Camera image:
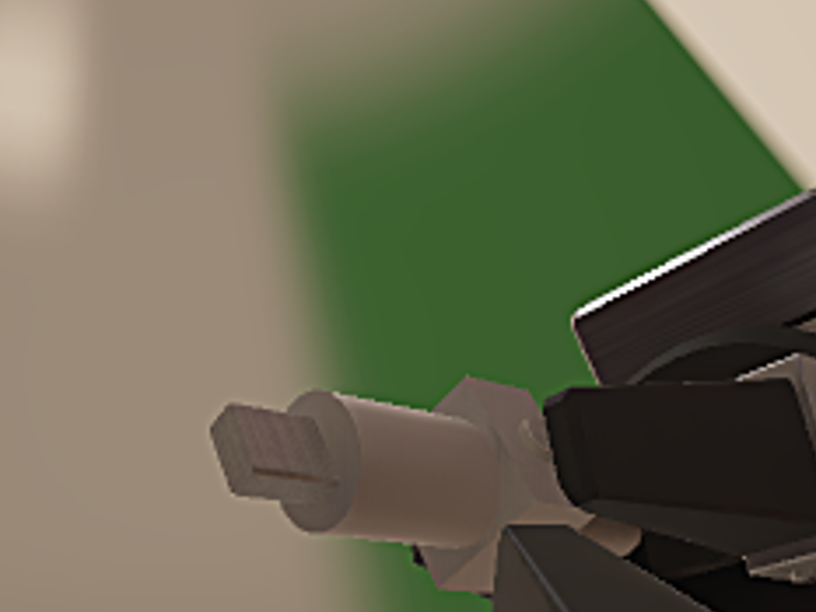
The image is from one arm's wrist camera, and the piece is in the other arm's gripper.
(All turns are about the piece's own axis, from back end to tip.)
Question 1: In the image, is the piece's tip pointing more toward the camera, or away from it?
toward
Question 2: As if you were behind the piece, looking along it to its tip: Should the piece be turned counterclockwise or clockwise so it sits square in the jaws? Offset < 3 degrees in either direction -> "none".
counterclockwise
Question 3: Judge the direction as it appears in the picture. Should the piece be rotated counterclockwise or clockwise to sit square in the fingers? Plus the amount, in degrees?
19 degrees clockwise
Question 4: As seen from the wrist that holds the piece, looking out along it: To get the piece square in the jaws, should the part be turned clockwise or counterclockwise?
counterclockwise
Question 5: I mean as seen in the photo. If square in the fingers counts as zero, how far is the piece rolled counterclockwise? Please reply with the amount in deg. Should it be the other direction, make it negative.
19
